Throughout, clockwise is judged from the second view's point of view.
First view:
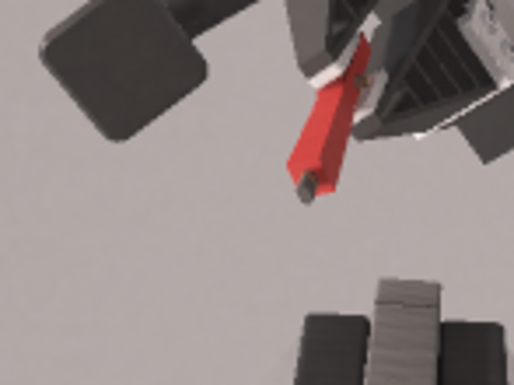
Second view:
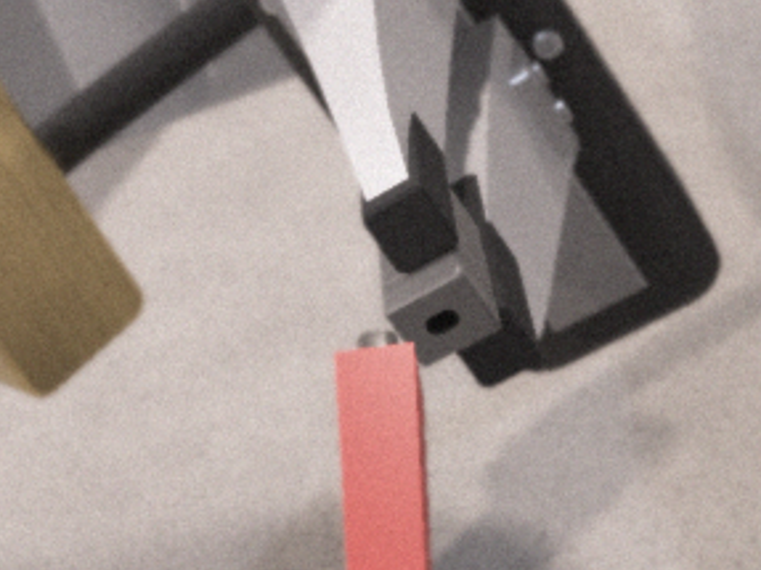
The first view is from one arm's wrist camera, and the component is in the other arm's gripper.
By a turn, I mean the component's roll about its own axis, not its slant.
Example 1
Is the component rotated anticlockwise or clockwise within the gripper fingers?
anticlockwise
